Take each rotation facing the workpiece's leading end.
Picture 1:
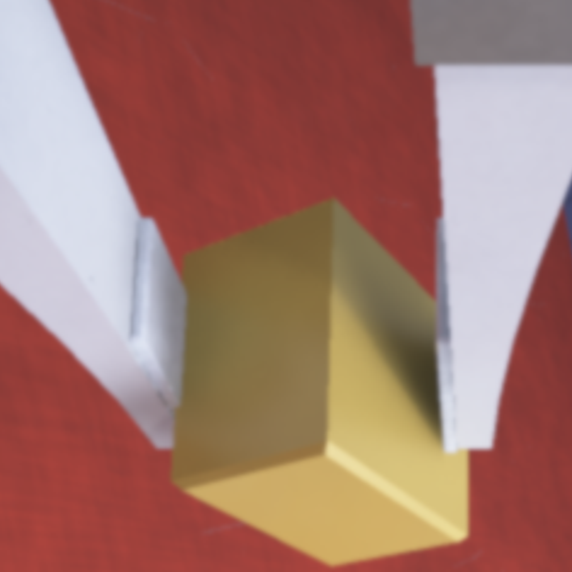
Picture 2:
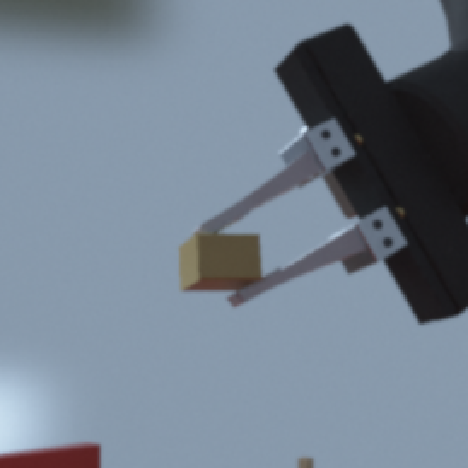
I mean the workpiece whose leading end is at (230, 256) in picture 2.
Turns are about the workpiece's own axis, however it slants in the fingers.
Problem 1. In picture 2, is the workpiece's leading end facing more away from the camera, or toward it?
toward
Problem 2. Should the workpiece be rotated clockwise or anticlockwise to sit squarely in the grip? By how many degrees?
anticlockwise, 28°
